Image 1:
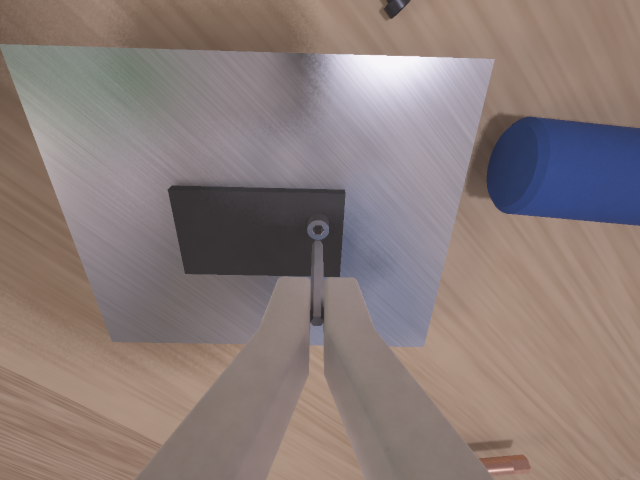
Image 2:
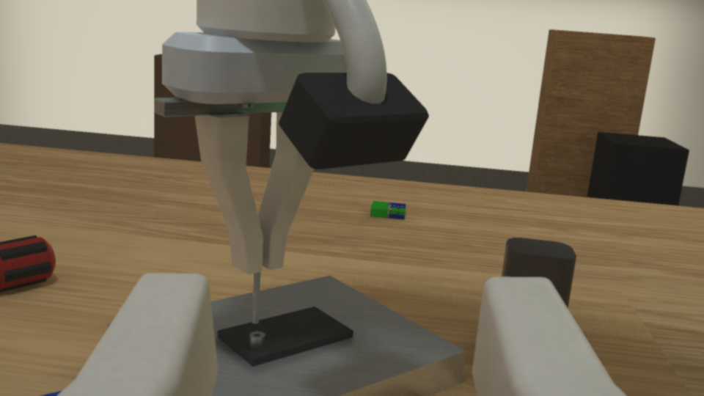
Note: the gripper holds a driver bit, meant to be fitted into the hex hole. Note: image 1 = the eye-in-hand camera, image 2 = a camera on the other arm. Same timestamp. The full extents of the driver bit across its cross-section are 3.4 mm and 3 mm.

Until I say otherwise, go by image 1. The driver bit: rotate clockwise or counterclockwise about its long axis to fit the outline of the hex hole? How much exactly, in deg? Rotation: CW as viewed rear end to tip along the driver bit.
0.6 deg clockwise

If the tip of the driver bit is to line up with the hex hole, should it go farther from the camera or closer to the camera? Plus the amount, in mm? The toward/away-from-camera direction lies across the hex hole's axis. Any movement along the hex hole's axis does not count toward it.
2 mm closer

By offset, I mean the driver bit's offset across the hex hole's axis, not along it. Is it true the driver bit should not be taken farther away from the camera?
Yes
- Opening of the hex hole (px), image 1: [318, 230]
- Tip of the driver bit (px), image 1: [317, 244]
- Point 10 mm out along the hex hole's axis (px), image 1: [318, 245]
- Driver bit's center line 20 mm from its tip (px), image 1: [317, 282]
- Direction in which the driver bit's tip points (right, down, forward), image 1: [0.00, -0.49, 0.87]
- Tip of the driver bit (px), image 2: [255, 322]
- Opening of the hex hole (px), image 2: [257, 334]
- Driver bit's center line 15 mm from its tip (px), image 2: [256, 292]
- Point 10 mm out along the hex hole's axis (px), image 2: [258, 314]
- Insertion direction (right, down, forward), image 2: [-0.07, 0.96, 0.26]
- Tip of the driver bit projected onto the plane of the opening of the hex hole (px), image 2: [254, 332]
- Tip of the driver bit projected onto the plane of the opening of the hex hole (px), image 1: [317, 236]

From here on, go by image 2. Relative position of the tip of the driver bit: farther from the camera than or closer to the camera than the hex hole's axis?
Farther

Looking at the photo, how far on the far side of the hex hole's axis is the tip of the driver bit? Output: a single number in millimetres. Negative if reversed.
+2
